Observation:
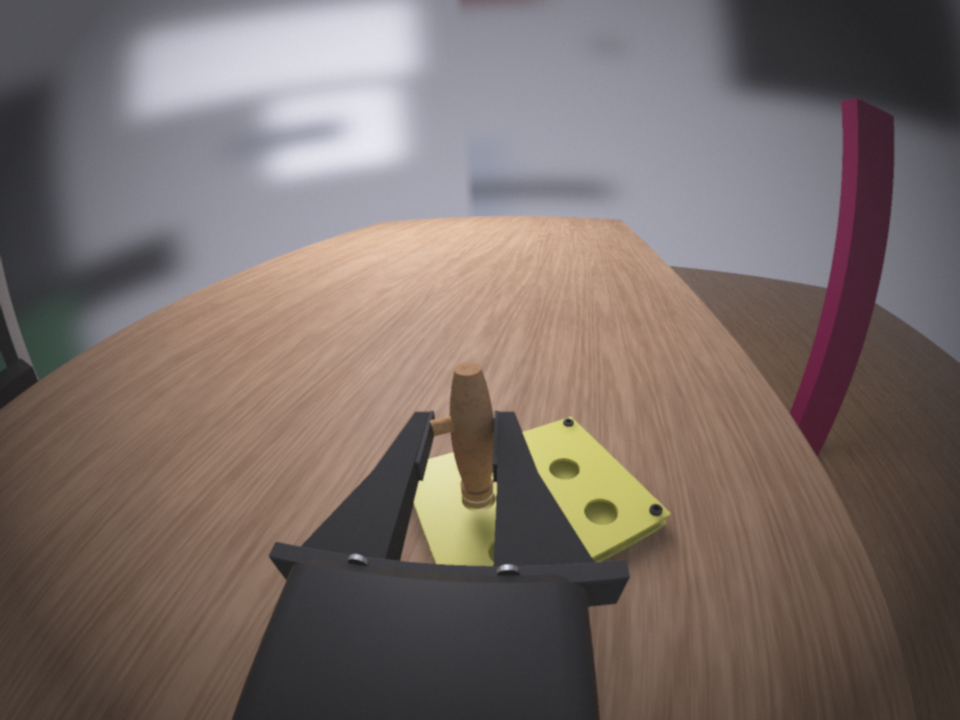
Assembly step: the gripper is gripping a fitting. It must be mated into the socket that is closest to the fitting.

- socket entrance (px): (478, 498)
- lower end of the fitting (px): (477, 497)
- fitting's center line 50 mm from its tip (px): (470, 407)
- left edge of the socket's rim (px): (461, 499)
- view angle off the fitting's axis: 42°
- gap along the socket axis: 8 mm
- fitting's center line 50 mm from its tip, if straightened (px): (470, 407)
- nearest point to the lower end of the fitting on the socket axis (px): (477, 487)
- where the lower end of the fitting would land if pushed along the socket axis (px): (478, 508)
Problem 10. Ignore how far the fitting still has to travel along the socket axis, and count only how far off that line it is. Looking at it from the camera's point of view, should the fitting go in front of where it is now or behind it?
behind
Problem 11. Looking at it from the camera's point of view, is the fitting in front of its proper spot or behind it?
front
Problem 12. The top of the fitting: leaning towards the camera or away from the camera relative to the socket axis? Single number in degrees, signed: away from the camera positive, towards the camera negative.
0
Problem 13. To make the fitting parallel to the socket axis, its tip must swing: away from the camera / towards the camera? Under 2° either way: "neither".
neither
